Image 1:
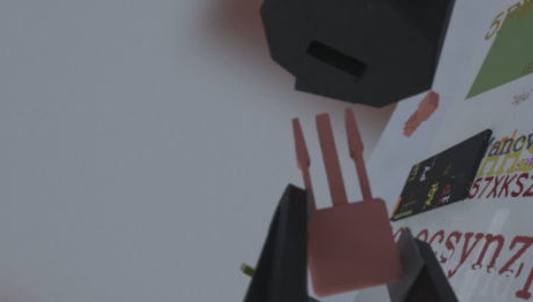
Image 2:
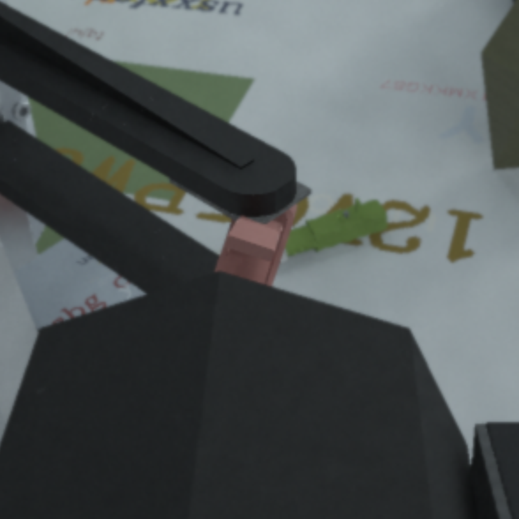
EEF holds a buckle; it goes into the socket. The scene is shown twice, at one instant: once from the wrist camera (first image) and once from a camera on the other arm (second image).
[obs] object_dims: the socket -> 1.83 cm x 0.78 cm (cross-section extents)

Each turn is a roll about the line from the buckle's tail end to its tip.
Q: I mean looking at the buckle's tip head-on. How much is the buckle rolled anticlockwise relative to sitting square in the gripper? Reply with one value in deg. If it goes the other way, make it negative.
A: -18.0
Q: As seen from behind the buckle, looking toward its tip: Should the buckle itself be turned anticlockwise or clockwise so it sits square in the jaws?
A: Clockwise
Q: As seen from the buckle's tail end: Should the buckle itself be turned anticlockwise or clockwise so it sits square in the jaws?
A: Clockwise
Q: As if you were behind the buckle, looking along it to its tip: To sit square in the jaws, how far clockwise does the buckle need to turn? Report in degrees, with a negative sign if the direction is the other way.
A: 18.0
